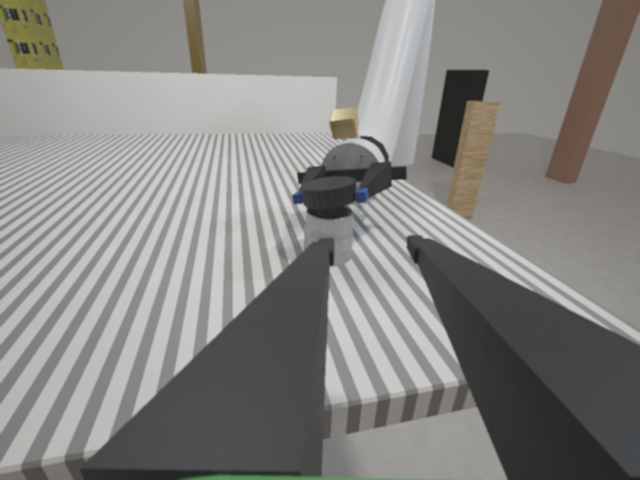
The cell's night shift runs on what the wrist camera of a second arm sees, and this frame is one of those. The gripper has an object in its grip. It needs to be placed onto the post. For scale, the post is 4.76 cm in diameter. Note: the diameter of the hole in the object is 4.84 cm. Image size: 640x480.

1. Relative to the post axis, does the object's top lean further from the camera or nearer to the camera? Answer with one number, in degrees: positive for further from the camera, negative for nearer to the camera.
3

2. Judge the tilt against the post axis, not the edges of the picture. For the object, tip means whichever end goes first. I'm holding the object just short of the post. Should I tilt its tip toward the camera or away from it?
Away from the camera.

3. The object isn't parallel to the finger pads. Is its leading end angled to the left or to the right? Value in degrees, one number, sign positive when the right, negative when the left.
0

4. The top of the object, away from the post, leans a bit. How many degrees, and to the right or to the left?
9° to the left

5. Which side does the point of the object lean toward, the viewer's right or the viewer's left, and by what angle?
The viewer's right, 9°

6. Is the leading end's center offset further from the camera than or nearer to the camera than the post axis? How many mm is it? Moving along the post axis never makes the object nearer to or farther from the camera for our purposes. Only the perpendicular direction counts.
Unclear from this view: probably between 2.0 mm nearer and 10.0 mm further. I'd look again from closer, or from another side.

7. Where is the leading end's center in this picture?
(329, 200)

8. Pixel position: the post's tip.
(329, 210)

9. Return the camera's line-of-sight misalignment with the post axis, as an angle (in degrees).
69

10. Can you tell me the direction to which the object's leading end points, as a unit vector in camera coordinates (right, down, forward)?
[0.12, 0.92, 0.38]

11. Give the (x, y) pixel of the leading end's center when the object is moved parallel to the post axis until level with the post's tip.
(329, 210)
